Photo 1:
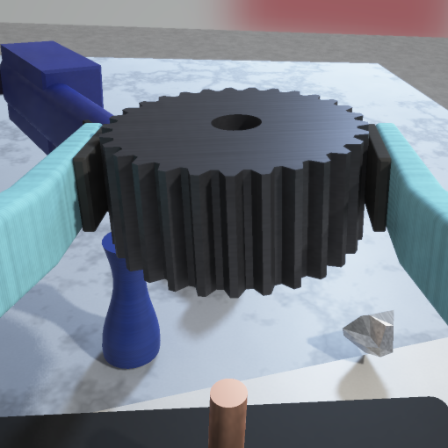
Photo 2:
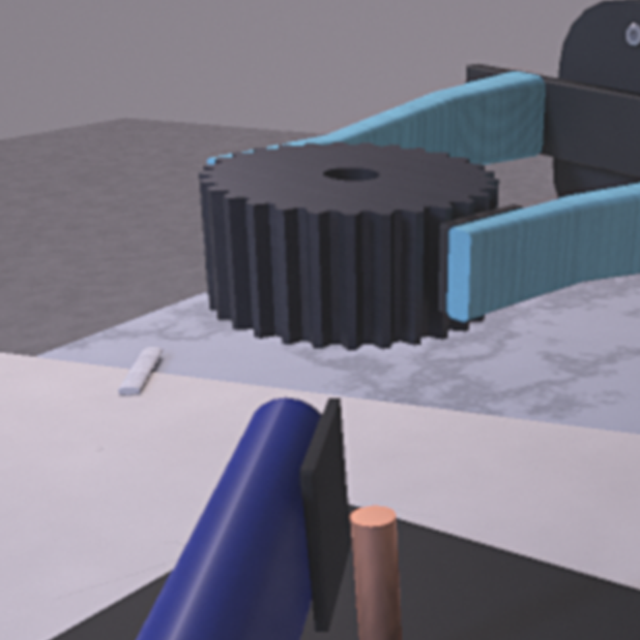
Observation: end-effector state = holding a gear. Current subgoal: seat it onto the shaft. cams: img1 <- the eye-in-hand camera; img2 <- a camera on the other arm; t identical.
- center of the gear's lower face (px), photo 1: (239, 223)
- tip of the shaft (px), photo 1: (228, 392)
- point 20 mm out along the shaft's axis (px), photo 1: (232, 321)
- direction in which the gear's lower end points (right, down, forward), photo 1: [0.00, 0.93, 0.37]
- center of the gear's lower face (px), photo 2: (353, 297)
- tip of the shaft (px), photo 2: (373, 515)
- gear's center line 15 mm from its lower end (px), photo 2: (352, 213)
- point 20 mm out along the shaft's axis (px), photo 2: (367, 418)
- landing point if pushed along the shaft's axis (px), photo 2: (366, 517)
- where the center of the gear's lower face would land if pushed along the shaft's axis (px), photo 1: (231, 387)
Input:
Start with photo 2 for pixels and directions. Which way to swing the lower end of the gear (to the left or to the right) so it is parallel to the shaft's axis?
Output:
right
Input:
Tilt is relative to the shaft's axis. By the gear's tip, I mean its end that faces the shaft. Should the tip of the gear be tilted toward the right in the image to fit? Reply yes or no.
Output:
yes
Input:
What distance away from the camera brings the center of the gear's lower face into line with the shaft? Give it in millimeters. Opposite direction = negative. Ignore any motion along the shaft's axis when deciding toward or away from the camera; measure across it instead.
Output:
0.7
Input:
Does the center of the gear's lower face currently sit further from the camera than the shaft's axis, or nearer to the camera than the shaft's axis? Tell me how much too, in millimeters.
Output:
nearer, 0.7 mm
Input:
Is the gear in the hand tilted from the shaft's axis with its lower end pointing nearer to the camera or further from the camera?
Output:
further
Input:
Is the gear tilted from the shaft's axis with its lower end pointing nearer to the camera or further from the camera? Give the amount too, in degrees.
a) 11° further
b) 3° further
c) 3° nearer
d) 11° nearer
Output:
b
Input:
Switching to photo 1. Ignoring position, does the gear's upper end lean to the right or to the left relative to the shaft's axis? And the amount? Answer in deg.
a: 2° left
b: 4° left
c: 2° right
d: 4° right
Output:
b
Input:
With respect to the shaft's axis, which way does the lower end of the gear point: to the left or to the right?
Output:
right
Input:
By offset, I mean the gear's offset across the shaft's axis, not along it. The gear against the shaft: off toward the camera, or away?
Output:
away
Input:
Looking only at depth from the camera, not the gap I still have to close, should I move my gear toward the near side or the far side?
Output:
Toward the near side.
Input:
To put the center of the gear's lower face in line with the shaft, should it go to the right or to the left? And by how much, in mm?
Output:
left, 0.4 mm
